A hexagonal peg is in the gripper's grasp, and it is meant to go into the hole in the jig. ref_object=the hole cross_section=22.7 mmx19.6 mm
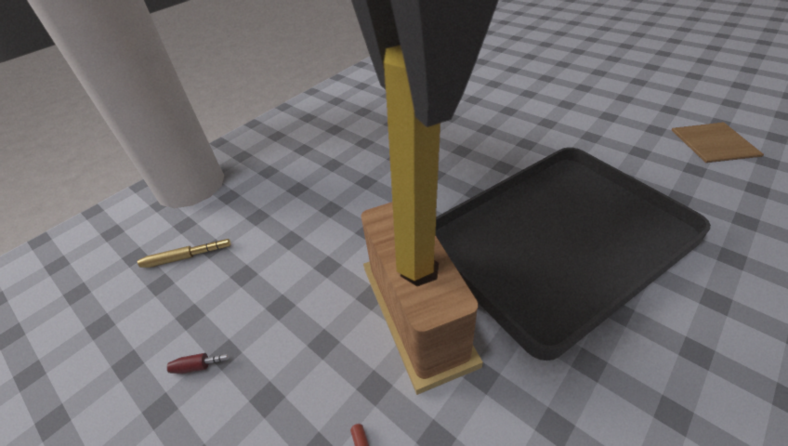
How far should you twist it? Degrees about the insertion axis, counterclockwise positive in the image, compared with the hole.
-6
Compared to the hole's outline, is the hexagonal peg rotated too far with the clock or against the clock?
against
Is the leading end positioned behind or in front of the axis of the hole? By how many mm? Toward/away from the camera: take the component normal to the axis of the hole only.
behind, 2 mm
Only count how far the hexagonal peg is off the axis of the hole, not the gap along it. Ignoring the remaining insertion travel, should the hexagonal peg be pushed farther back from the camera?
No.
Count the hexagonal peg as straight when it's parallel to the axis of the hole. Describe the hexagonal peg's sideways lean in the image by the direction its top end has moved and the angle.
Right, 2°
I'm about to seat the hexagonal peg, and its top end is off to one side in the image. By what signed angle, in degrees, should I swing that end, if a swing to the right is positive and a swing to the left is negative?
-2°
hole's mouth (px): (419, 269)
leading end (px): (414, 263)
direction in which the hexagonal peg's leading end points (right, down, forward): [0.04, 0.70, 0.72]
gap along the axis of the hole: 2 mm
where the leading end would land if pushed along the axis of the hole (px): (415, 266)
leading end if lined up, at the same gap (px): (419, 266)
